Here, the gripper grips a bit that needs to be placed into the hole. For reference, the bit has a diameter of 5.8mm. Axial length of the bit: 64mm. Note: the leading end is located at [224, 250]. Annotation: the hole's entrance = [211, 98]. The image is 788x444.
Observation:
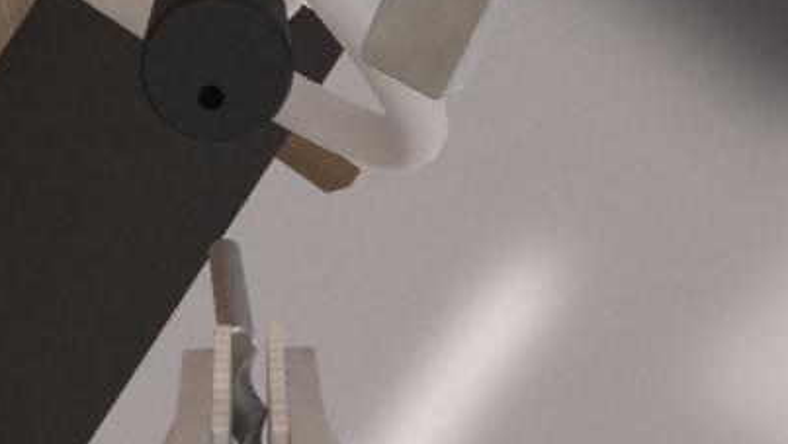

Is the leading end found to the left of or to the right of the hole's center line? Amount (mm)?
right, 4.1 mm
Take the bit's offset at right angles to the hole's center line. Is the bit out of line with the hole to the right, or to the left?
right
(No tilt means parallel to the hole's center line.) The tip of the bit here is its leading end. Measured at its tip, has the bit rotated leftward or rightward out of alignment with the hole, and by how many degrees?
Leftward, 5°
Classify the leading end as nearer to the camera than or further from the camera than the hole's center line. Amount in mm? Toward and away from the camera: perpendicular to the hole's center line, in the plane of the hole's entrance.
further, 2.5 mm
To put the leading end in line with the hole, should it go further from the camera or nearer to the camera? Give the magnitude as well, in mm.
nearer, 2.5 mm
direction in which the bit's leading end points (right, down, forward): [-0.08, -0.57, 0.82]
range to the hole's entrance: 22.9 cm
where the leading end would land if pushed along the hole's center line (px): [227, 109]
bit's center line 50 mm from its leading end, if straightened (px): [219, 435]
